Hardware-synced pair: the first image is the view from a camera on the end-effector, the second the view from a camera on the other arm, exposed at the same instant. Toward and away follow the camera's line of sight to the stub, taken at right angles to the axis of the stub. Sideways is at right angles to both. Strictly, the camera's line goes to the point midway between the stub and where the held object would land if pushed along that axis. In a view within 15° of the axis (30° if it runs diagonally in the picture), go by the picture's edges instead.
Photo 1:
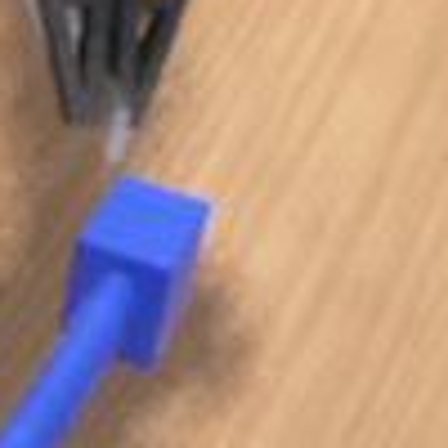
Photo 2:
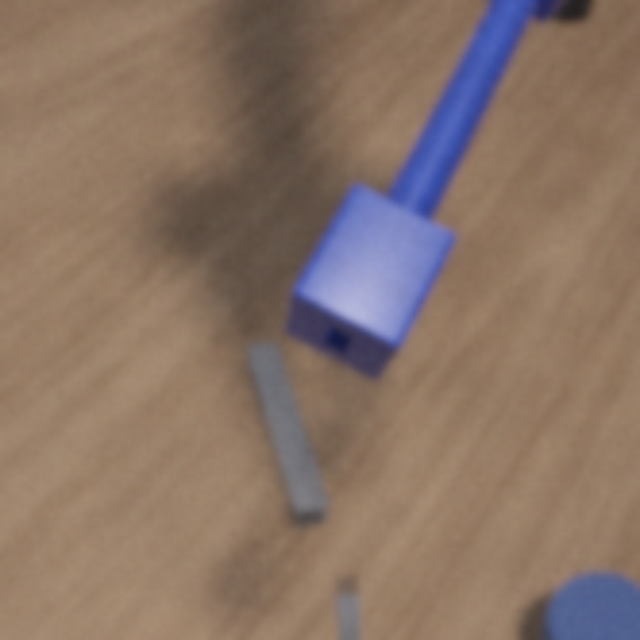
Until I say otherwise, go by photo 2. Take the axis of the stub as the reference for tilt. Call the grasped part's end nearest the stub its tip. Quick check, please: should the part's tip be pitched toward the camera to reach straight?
No

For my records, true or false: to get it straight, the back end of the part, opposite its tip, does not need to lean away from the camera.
True

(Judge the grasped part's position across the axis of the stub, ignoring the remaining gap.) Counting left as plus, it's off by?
0.8 mm

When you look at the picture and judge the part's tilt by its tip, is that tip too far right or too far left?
The tip is too far left.

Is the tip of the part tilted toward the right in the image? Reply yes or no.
no

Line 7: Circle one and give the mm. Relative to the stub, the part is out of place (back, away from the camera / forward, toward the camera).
Back, away from the camera, 3.8 mm

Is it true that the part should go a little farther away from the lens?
No

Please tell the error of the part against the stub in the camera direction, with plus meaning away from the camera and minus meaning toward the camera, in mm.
+3.8 mm
